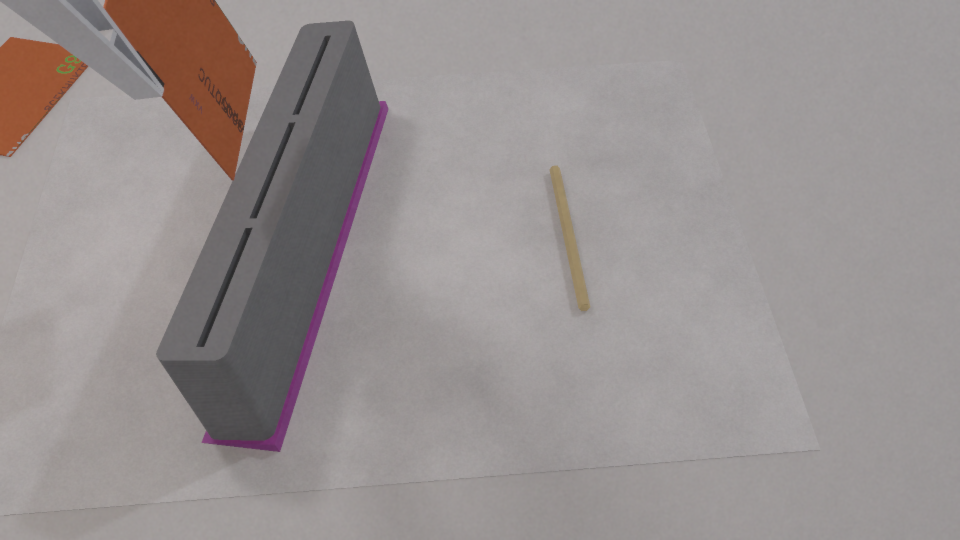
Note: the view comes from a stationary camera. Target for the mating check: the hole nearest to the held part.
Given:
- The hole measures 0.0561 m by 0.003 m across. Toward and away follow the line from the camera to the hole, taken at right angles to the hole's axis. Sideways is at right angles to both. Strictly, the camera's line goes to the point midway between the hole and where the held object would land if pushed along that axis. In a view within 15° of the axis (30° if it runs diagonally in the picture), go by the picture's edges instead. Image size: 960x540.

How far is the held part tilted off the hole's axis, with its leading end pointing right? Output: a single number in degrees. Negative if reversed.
9.1
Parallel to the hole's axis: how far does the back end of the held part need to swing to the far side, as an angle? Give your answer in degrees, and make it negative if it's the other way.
12.2
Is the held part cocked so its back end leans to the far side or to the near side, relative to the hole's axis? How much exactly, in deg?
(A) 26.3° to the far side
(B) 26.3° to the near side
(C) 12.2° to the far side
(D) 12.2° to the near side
D
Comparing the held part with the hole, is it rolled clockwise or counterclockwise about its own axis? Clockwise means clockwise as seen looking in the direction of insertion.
counterclockwise
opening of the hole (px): (273, 168)
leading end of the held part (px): (244, 119)
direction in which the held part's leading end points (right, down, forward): [0.24, 0.46, 0.86]
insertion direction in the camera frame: [0.18, 0.67, 0.72]
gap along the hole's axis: 25 mm
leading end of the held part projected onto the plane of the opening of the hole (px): (267, 169)
